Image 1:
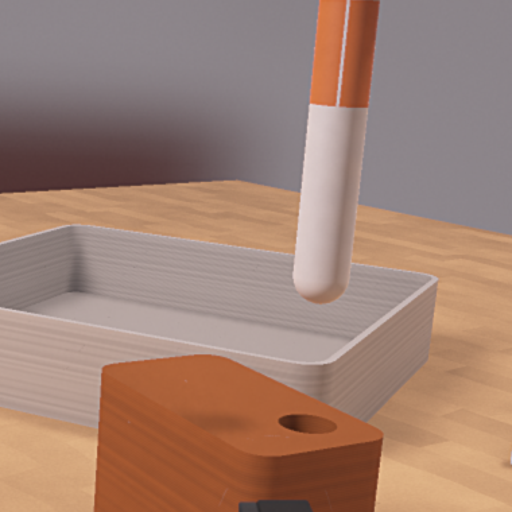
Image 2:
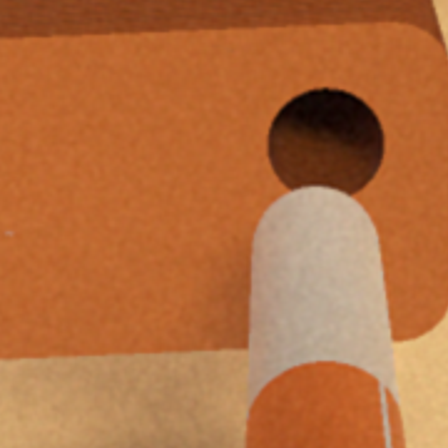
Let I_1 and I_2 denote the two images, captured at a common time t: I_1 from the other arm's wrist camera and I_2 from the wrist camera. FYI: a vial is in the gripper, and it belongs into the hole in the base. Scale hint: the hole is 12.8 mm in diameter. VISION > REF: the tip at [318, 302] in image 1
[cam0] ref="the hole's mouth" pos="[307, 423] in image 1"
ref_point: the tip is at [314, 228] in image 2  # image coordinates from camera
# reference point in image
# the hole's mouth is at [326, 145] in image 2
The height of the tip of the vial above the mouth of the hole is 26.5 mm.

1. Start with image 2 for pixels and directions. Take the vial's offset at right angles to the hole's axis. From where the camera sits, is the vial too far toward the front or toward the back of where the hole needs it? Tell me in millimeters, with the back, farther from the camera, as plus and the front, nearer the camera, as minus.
-1.0 mm
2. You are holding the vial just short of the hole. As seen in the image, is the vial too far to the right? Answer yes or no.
No
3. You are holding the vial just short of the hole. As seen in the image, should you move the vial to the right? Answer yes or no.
Yes
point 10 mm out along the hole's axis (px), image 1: [312, 379]
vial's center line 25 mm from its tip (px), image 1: [330, 185]
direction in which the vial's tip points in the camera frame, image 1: [-0.05, 0.96, 0.26]
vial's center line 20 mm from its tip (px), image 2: [318, 315]
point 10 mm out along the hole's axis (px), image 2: [328, 177]
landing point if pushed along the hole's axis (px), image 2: [310, 137]
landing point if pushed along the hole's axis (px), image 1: [306, 420]
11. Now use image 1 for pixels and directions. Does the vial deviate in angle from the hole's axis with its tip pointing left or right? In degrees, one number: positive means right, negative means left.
0
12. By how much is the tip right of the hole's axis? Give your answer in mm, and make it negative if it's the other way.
-0.3
